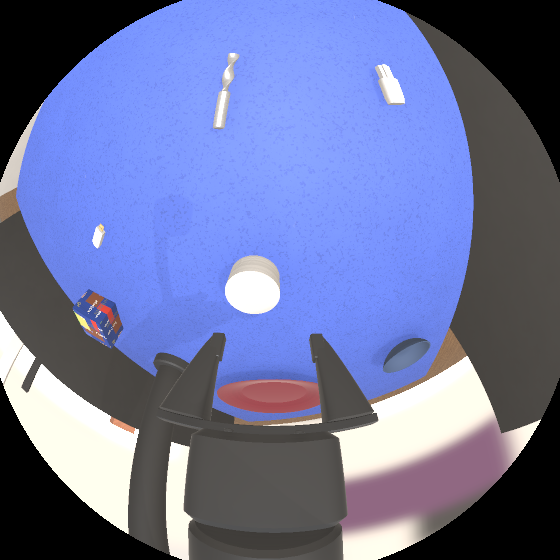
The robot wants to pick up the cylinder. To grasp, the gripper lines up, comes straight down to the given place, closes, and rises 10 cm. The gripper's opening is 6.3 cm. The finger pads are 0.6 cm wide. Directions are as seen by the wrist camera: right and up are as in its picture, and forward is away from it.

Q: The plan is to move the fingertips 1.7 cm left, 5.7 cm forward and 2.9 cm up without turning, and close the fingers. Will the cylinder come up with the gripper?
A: Yes
